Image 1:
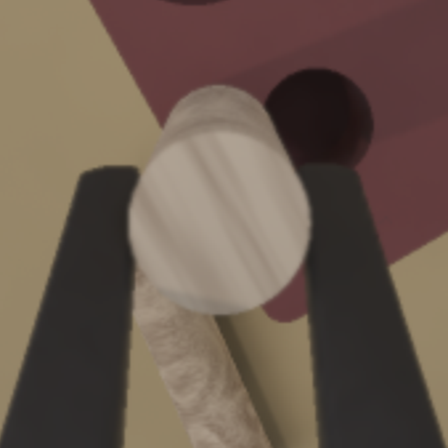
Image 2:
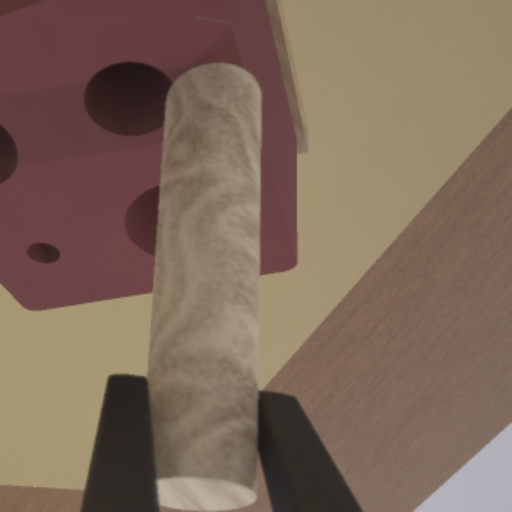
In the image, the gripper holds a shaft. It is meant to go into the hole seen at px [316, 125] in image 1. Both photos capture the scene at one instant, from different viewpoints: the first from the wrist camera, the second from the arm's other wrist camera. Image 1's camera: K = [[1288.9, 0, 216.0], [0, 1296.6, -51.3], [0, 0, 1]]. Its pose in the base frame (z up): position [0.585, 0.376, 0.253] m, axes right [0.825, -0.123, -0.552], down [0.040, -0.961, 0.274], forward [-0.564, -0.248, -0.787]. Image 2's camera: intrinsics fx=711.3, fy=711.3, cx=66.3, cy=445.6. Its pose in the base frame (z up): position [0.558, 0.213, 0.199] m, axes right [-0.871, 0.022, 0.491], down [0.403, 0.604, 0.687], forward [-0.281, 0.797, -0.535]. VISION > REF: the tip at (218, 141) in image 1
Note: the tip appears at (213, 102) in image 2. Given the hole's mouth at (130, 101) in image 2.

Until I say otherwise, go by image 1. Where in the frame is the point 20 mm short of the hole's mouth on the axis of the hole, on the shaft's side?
(326, 135)

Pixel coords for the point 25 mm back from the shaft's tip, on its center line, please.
(218, 158)

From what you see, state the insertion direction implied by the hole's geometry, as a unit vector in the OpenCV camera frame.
[0.00, 0.05, 1.00]

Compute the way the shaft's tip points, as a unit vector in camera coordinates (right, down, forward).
[0.00, 0.05, 1.00]

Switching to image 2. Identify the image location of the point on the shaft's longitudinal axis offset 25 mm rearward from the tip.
(209, 200)

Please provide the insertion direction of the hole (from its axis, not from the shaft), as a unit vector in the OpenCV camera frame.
[0.10, -0.94, 0.33]

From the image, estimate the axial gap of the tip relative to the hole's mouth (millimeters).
0.2

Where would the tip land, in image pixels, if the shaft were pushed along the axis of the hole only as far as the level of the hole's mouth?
(213, 101)

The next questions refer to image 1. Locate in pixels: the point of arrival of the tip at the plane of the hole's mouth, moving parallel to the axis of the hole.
(218, 141)

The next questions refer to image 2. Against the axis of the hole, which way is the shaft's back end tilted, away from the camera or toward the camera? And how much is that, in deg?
0 degrees
